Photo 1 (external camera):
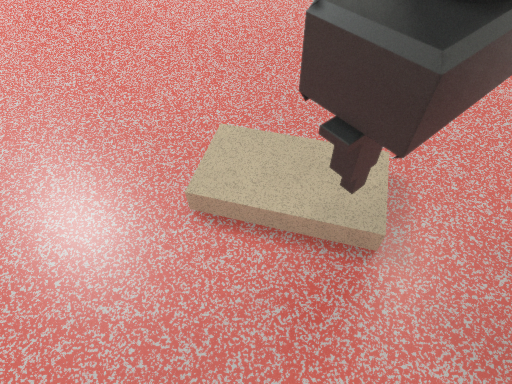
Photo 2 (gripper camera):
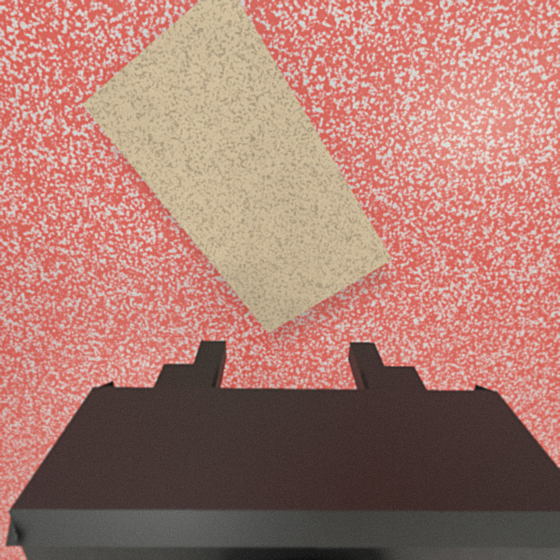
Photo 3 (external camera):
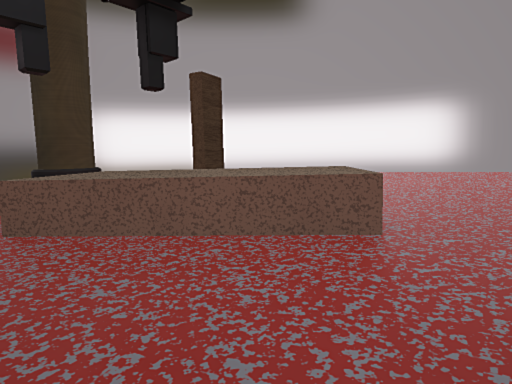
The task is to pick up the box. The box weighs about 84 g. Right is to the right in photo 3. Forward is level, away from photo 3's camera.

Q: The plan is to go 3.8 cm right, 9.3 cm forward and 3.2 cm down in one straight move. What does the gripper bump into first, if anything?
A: Nothing
